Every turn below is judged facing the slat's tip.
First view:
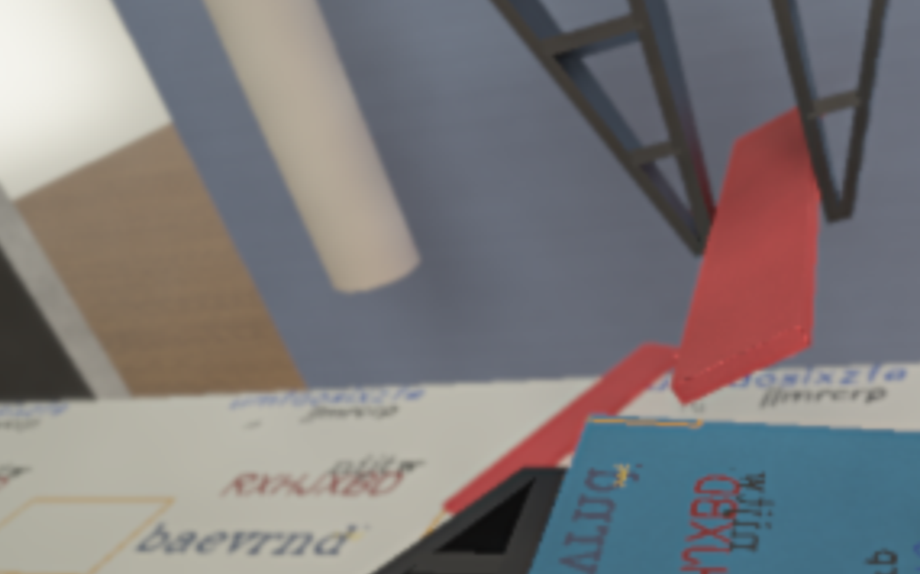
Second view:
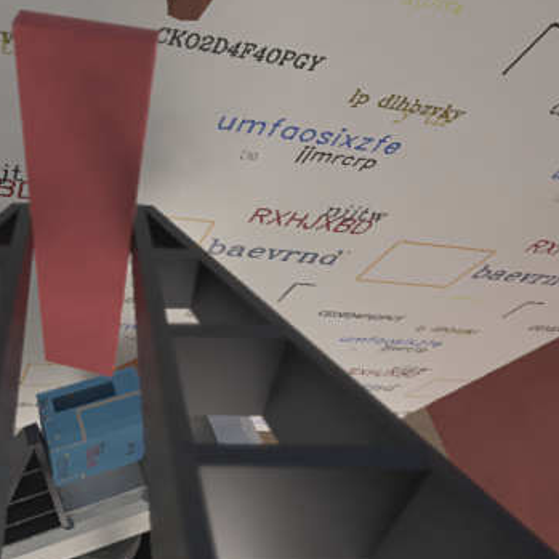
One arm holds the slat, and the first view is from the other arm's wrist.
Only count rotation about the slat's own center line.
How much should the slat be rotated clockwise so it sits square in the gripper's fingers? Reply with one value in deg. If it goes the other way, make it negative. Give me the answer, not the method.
14
